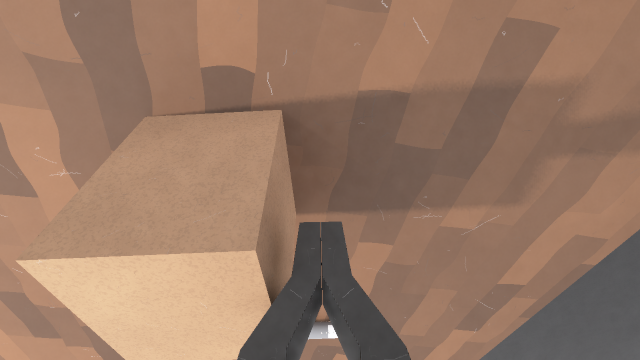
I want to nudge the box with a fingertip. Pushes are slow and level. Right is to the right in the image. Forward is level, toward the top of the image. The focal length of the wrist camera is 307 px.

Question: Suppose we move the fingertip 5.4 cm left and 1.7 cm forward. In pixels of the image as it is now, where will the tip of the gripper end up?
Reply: (191, 211)

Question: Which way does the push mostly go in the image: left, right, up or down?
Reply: left

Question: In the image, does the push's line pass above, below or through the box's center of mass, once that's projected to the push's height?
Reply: Above it

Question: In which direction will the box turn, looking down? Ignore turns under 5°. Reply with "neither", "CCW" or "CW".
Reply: CCW
